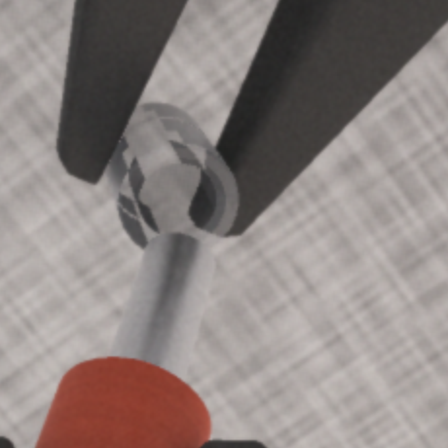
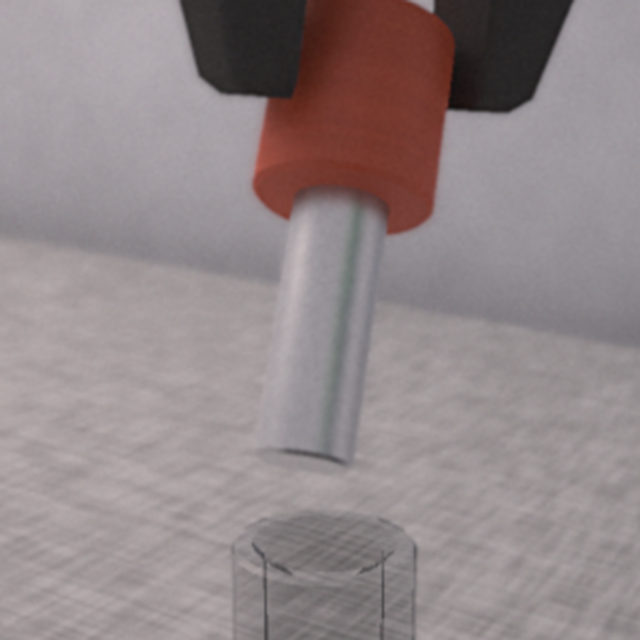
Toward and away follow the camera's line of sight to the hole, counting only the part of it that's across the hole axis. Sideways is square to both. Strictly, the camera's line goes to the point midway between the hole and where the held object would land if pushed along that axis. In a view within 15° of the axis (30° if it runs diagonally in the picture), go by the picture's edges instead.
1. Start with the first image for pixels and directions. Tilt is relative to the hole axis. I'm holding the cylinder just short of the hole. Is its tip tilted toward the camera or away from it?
Toward the camera.
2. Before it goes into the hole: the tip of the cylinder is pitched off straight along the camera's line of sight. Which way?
Toward the lens
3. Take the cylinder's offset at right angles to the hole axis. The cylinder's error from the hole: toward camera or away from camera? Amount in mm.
Away from camera, 5 mm.
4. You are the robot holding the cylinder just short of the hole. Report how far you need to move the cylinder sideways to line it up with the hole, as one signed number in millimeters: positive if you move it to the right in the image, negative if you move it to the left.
+3 mm
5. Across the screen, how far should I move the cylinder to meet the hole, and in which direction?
3 mm to the right
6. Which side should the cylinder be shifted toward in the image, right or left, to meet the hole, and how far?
Right, 3 mm
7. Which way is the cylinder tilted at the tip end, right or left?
Right
